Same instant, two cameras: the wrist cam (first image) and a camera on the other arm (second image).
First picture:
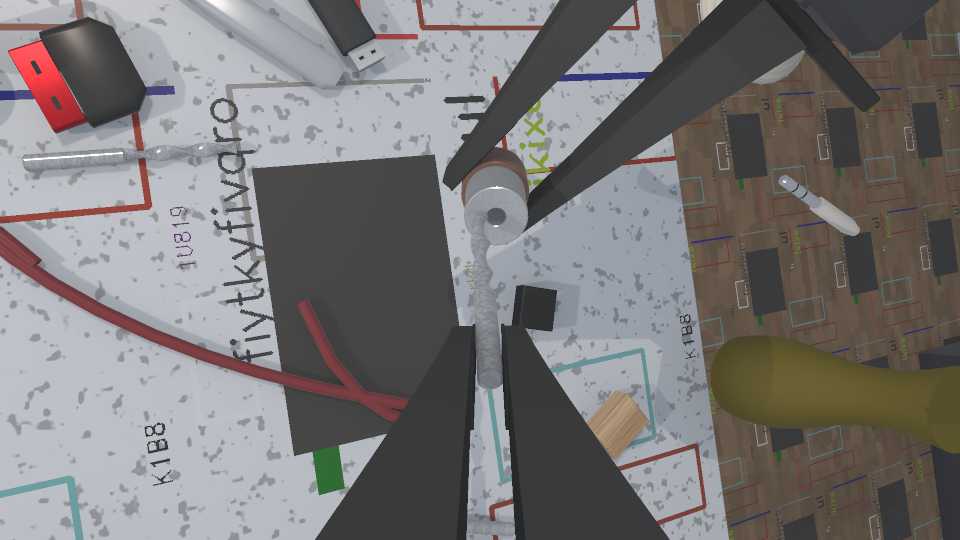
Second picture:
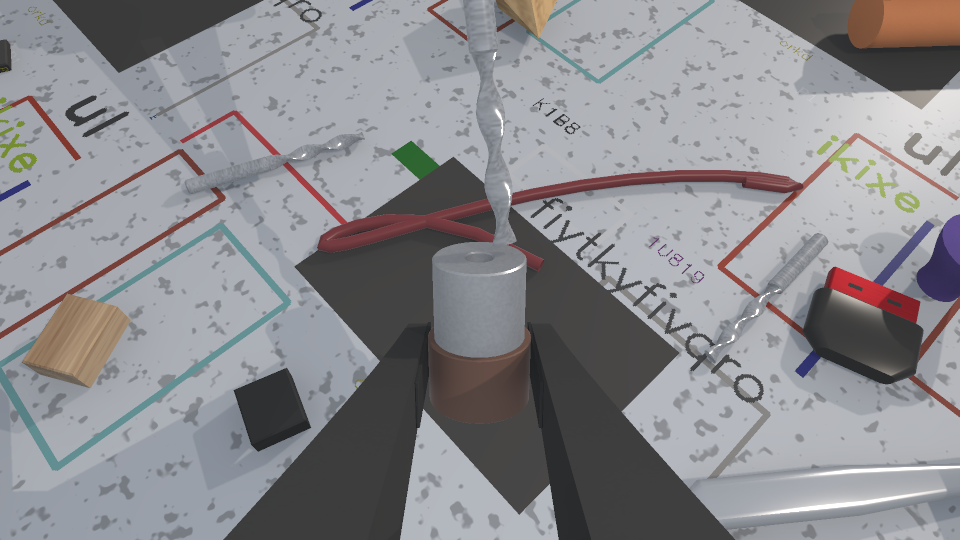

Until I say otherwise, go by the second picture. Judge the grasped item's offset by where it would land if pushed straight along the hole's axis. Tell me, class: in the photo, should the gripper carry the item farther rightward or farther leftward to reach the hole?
It should carry it farther leftward.
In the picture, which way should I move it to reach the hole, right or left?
left
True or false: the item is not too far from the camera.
False
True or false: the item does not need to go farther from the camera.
True
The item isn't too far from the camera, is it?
Yes, it is.
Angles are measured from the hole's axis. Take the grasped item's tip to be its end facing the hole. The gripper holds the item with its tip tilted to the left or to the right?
The tip is tilted to the right.
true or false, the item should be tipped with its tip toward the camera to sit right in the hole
false
